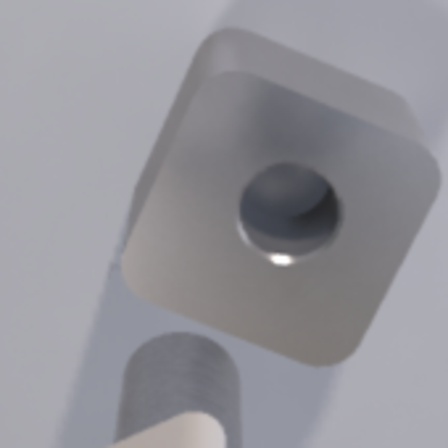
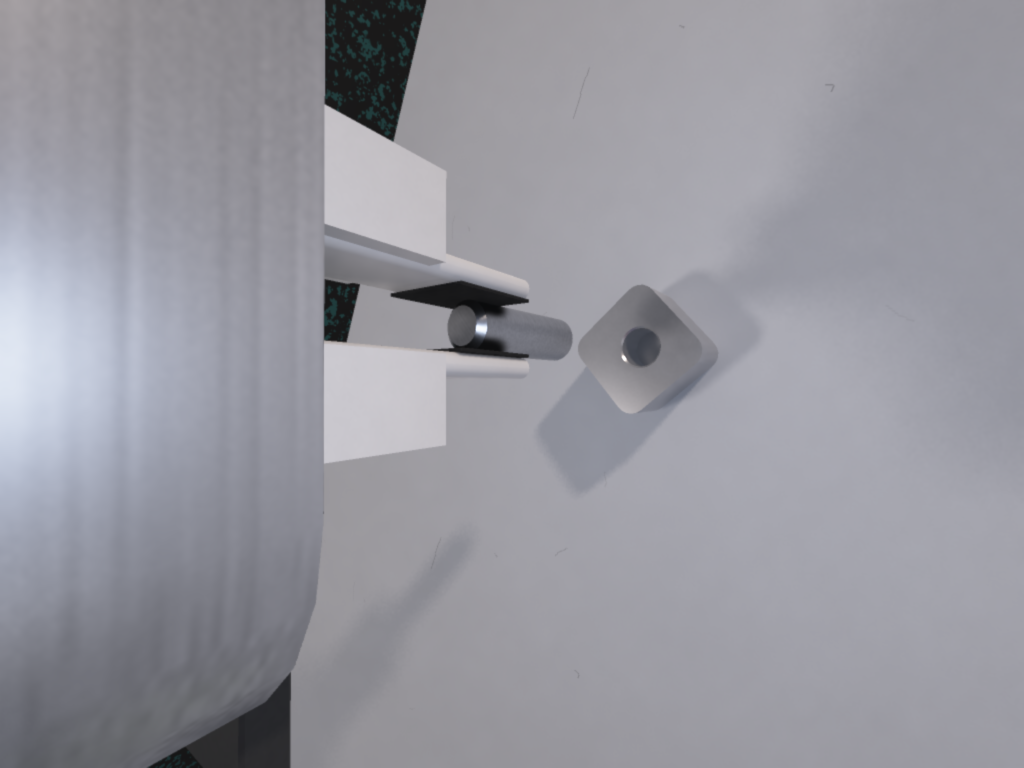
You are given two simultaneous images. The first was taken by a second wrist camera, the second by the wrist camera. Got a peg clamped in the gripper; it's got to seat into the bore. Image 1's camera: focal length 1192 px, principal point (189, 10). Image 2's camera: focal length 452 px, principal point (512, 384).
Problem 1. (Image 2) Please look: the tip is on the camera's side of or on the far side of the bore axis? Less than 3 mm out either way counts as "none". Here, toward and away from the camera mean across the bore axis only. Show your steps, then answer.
Image 2: tip at (557, 340), bore at (640, 347)
Image 1: tip at (181, 377), bore at (289, 213)
Let g be the gap along the axis, d the offset away from image 2's camera, and s the offset downward in image 2
s ≈ 1.9 mm
In image 2 it looks 21.7 mm out along the axis: 0.37 g + 0.93 d - 0.02 s = 21.7
In image 1 it looks -12.3 mm across the axis (right is positive): -0.99 d + 0.11 s = -12.3
Solving: g = 27.0 mm, d = 12.6 mm
=> far side

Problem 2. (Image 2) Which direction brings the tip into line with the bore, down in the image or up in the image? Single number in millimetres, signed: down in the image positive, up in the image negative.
-1.9

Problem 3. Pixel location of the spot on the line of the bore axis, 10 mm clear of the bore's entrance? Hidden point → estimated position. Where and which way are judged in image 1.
(294, 251)

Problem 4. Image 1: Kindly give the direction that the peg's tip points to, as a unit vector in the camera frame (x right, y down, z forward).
[0.02, -0.25, 0.97]

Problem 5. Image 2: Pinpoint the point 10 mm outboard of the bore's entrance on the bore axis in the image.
(626, 344)

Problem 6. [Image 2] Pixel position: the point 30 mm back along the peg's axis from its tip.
(485, 329)

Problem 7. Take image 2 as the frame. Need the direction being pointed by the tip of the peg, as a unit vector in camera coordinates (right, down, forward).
[0.61, 0.00, 0.80]

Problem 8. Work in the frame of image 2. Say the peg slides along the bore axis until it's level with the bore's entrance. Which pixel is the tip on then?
(601, 347)

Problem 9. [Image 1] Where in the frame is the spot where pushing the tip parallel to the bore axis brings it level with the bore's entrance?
(188, 252)
